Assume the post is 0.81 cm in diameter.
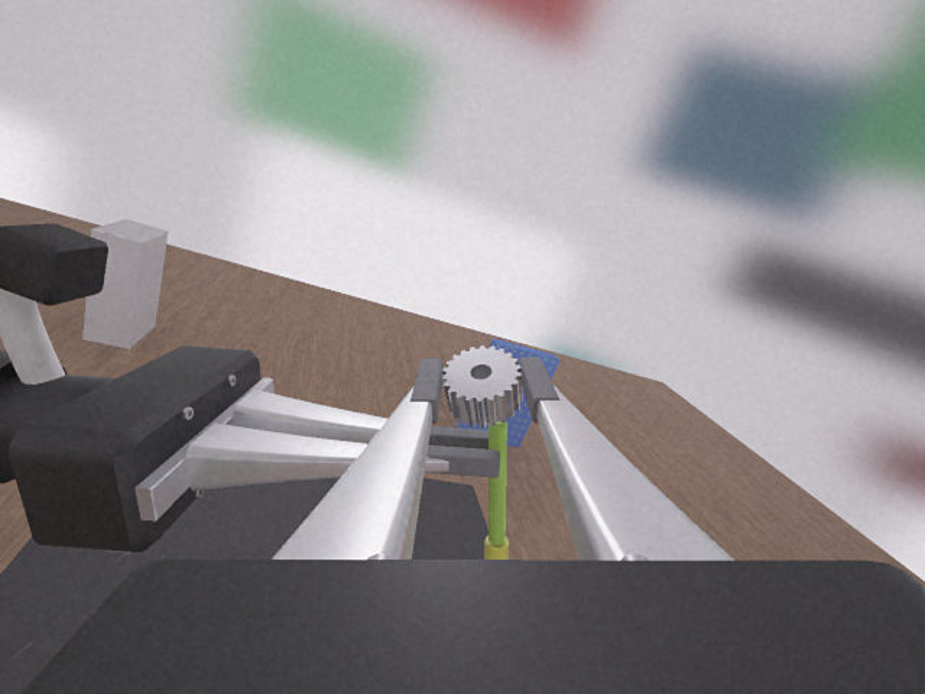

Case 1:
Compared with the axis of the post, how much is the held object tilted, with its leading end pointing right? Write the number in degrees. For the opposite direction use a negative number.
+4
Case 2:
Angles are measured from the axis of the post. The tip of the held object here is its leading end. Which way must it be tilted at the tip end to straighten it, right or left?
left
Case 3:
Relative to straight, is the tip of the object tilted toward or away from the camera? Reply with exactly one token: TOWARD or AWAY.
AWAY
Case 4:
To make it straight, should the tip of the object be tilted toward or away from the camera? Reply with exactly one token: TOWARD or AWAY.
TOWARD
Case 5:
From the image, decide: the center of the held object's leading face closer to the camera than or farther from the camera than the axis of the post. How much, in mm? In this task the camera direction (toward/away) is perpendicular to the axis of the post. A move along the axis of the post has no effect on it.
1.3 mm closer
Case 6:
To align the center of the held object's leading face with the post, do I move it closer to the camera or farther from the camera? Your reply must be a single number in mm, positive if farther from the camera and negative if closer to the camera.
+1.3
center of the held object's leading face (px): x=484, y=398
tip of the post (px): x=497, y=420
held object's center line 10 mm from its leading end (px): x=482, y=381
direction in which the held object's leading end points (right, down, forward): [0.13, 0.75, 0.65]
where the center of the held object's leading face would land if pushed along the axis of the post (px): x=484, y=422
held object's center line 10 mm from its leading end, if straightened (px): x=484, y=376
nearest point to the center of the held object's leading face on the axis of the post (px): x=498, y=397
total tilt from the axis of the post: 23°
